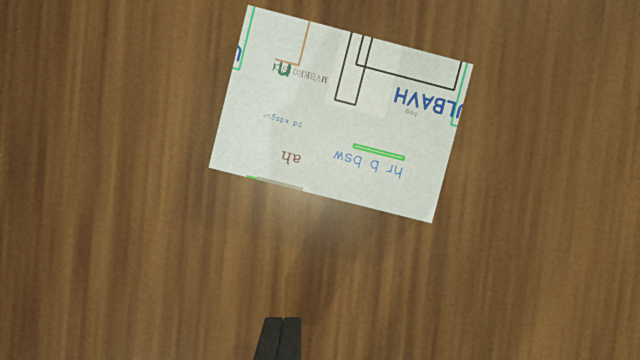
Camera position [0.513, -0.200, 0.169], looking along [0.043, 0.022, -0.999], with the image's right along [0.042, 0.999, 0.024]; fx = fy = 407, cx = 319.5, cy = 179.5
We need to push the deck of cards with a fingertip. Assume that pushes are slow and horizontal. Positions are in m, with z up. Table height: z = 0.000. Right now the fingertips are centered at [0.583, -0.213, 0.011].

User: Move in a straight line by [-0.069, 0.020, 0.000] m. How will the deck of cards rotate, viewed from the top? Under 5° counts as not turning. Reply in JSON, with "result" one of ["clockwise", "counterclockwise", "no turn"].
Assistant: {"result": "no turn"}

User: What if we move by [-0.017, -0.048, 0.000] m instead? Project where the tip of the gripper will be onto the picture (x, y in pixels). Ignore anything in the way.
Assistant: [158, 304]
